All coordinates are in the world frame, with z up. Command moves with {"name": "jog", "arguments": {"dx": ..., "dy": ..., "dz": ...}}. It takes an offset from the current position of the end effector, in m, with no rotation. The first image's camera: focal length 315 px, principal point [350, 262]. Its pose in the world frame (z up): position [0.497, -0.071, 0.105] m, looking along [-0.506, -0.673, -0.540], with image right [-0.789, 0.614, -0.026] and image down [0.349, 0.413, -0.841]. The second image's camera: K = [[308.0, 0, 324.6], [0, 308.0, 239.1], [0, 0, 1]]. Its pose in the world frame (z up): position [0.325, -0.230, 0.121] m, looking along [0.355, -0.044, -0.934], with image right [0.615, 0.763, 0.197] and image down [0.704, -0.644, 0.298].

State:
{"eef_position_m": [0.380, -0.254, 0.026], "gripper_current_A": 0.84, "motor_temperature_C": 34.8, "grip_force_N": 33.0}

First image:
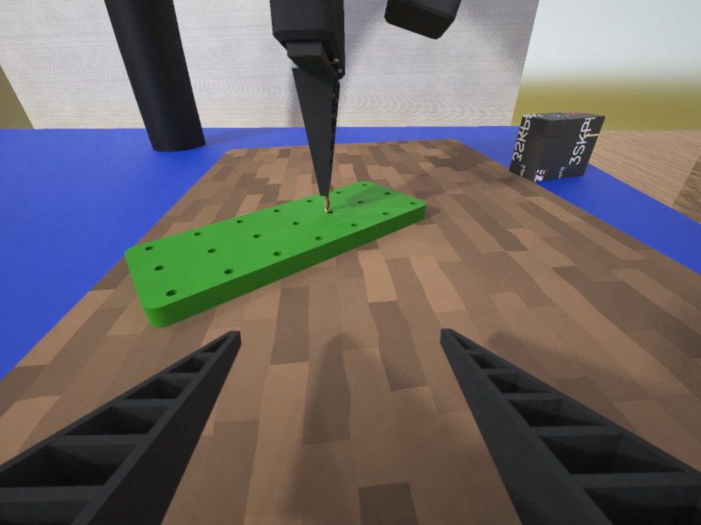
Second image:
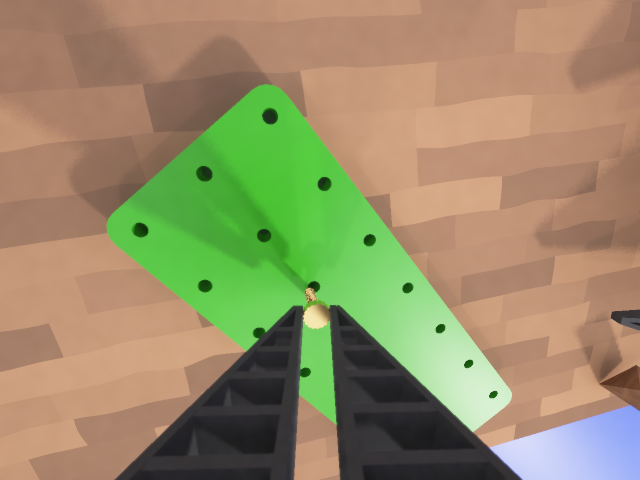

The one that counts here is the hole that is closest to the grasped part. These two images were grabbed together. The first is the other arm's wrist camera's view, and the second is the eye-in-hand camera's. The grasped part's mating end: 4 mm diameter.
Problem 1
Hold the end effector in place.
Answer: {"name": "jog", "arguments": {"dx": 0.000, "dy": 0.000, "dz": 0.000}}
